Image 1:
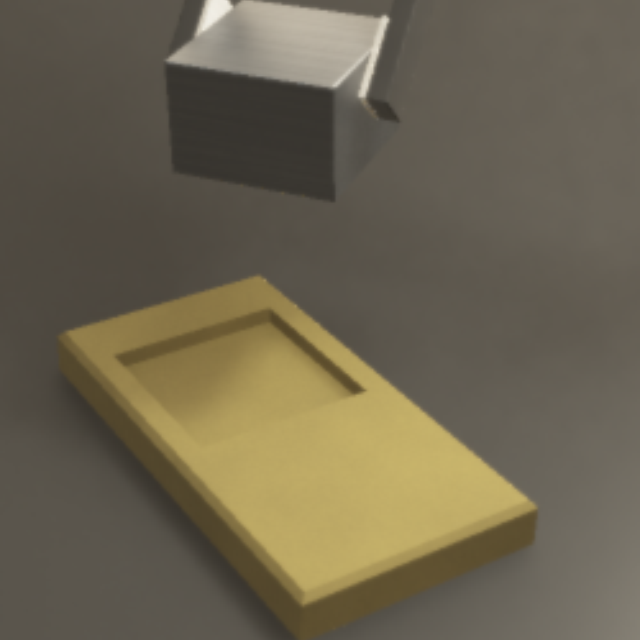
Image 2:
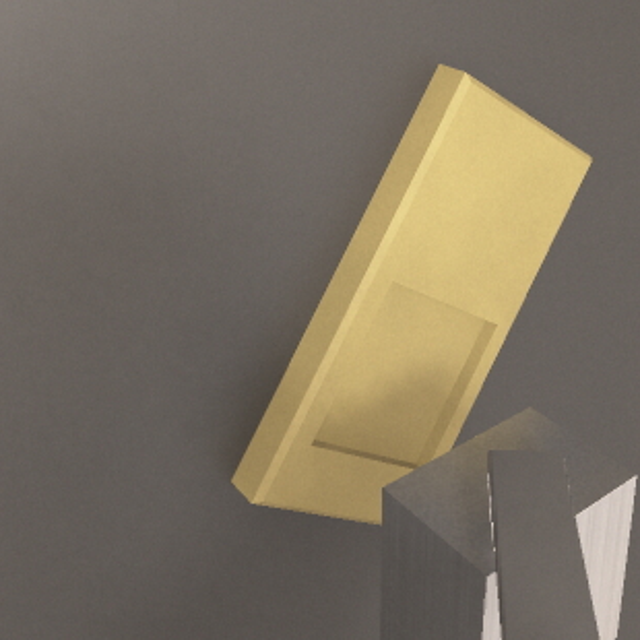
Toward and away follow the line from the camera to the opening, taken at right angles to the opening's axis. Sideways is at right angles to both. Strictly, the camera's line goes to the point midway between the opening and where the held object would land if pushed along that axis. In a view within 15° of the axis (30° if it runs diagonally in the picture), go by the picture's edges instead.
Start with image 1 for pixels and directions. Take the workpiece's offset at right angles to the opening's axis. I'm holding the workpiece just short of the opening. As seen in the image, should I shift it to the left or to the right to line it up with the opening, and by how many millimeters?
To the left, 9.0 mm

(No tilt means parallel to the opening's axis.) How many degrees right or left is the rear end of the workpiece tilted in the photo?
2° left.

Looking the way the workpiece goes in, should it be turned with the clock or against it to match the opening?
With it

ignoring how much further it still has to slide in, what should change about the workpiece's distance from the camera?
make it closer

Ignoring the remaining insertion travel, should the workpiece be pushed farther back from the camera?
No.

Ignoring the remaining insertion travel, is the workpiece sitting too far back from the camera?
Yes.
